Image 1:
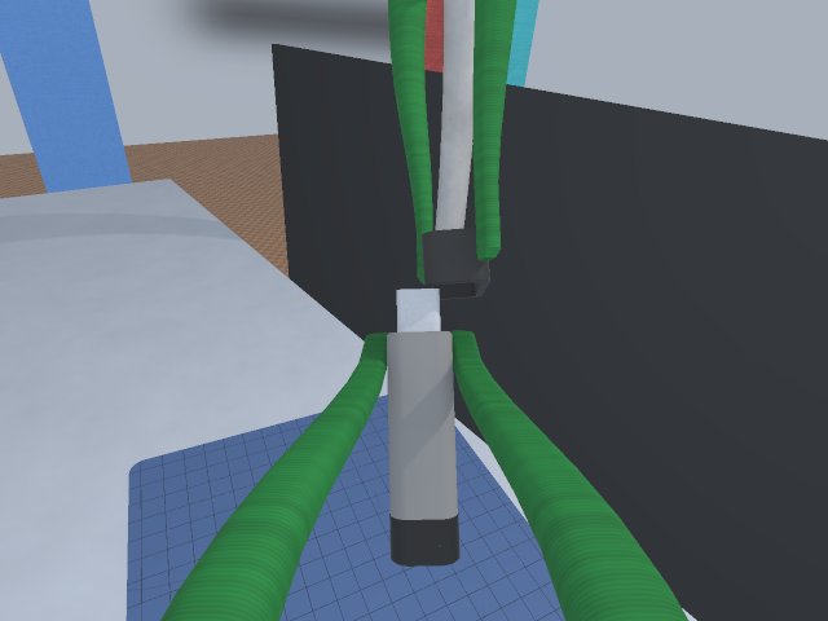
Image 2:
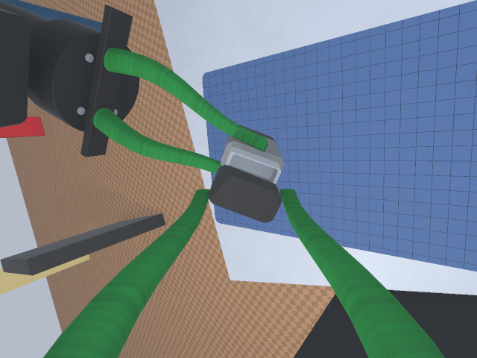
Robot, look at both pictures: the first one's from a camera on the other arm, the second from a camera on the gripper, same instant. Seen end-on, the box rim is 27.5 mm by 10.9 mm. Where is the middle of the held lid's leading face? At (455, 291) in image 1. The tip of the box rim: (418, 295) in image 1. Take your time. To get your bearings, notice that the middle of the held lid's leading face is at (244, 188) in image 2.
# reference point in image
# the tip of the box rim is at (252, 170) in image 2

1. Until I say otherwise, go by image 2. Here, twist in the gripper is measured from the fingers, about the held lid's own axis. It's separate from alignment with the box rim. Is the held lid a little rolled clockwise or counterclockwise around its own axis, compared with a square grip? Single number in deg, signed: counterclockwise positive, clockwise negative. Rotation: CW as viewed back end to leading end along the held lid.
-23

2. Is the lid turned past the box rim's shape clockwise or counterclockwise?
clockwise

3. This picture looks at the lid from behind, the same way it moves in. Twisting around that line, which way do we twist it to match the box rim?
Counterclockwise.

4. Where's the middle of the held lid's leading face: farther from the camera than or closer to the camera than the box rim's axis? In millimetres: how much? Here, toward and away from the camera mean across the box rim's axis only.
Farther, 9.6 mm
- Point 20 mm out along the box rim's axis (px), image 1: (416, 224)
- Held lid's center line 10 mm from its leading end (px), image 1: (453, 256)
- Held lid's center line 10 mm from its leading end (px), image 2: (245, 195)
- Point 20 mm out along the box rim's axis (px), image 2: (253, 184)
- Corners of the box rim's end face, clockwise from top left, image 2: (230, 151), (282, 169), (273, 188), (223, 170)
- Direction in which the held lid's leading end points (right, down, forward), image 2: [0.00, -0.33, 0.94]
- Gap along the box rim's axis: 0.6 mm
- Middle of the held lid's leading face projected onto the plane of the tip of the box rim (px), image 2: (244, 187)
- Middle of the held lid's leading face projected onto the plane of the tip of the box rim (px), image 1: (456, 293)

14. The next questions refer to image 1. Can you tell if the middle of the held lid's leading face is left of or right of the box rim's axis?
Right
